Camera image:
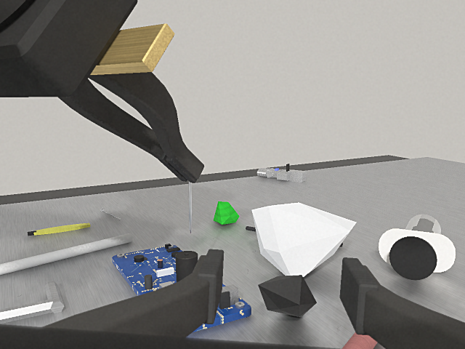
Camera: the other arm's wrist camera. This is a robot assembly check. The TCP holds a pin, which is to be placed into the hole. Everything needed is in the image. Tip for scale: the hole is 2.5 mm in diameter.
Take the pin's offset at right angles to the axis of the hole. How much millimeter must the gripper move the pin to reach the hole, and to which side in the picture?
3 mm to the left

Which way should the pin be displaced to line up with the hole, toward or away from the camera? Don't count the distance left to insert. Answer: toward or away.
toward
